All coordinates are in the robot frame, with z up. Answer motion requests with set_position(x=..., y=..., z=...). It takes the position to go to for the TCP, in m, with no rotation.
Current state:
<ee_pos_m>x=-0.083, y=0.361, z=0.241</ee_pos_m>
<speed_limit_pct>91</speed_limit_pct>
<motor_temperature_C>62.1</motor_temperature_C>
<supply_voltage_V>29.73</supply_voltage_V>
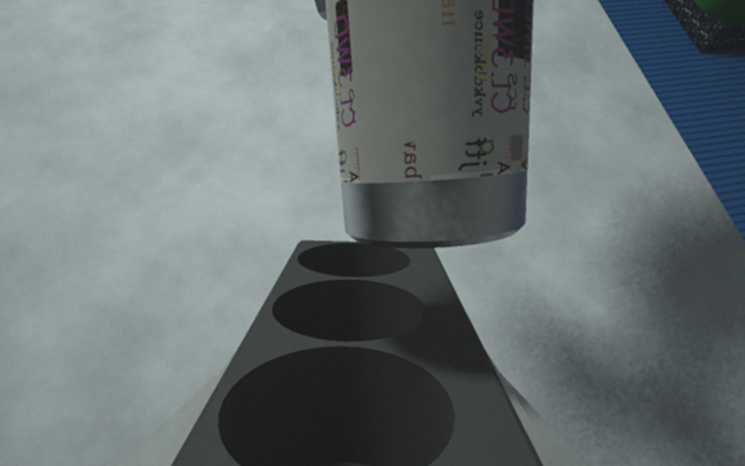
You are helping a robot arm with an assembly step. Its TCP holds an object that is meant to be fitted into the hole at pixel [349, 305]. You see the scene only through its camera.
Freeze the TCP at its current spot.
set_position(x=-0.083, y=0.361, z=0.241)
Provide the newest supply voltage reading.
29.73 V
